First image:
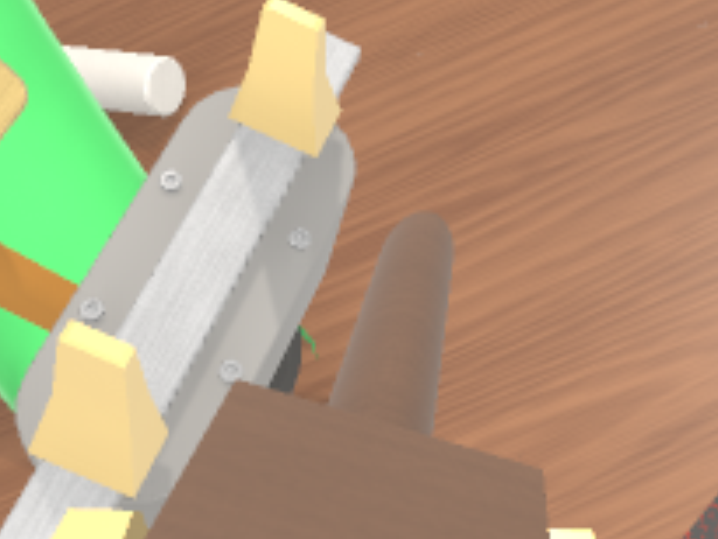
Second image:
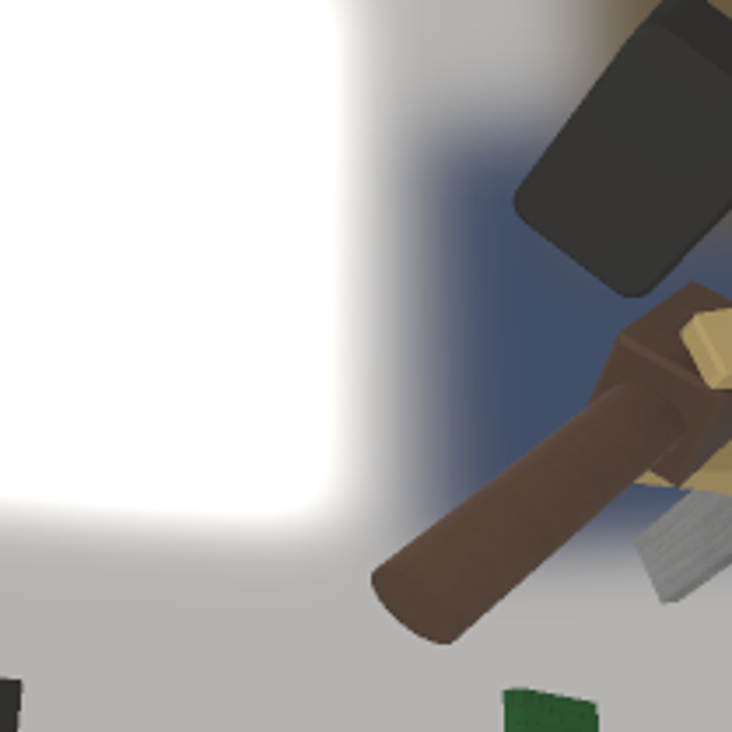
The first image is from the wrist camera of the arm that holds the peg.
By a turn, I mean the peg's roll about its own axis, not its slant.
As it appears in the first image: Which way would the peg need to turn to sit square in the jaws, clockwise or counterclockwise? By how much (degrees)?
Counterclockwise, 16°
